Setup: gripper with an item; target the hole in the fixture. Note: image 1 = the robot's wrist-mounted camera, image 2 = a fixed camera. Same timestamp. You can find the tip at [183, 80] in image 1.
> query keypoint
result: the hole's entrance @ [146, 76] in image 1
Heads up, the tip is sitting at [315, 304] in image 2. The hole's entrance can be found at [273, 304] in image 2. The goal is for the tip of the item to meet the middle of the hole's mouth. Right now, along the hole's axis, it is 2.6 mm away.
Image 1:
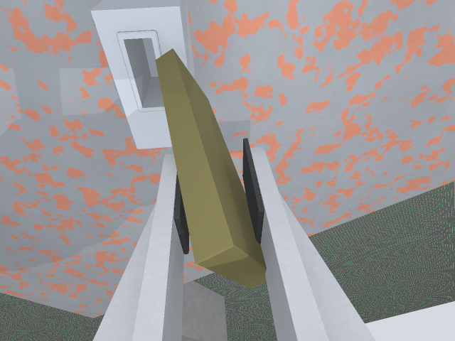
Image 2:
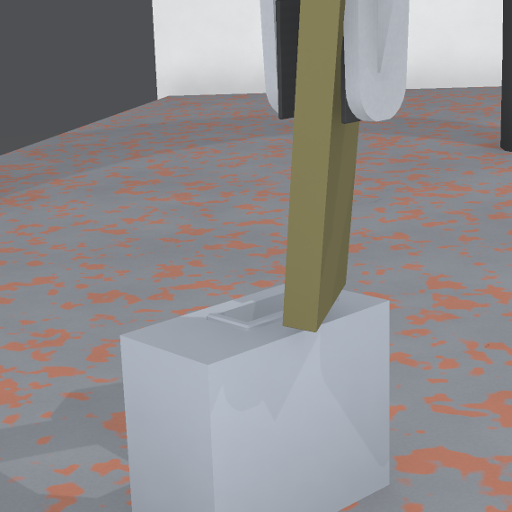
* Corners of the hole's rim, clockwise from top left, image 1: [123, 39], [151, 37], [165, 106], [142, 108]
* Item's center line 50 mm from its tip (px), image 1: [221, 201]
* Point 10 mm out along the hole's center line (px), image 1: [142, 90]
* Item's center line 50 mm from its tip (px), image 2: [333, 47]
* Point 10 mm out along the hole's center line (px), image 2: [272, 256]
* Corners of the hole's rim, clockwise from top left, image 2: [217, 313], [297, 288], [328, 295], [247, 322]
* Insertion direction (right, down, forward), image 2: [0.06, 0.96, 0.26]
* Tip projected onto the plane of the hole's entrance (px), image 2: [315, 317]
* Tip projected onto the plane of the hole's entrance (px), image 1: [184, 77]

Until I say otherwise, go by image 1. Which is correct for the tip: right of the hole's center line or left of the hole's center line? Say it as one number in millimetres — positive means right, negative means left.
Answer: 11.9

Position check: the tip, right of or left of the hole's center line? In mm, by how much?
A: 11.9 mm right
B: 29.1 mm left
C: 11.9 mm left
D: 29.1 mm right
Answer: A

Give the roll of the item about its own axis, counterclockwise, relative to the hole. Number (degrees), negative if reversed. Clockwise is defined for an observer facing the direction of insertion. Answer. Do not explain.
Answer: 26

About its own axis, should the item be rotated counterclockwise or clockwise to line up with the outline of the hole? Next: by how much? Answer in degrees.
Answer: Clockwise, 26 degrees

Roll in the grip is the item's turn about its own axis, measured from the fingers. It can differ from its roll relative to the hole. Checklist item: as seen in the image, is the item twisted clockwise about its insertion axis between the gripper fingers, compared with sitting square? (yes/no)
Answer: No

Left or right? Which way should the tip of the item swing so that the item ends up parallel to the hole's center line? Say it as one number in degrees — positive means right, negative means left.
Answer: 11

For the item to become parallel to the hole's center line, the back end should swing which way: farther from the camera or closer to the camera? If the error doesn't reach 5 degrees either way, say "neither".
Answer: neither

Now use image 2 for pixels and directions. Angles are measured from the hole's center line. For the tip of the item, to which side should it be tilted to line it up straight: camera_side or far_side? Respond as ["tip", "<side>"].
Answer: ["tip", "camera_side"]

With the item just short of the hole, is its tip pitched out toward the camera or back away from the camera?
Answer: Back away from the camera

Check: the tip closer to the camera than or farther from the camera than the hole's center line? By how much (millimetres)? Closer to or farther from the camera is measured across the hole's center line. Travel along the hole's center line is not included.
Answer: Closer, 9.2 mm

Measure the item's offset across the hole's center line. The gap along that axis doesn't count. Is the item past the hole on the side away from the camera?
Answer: No
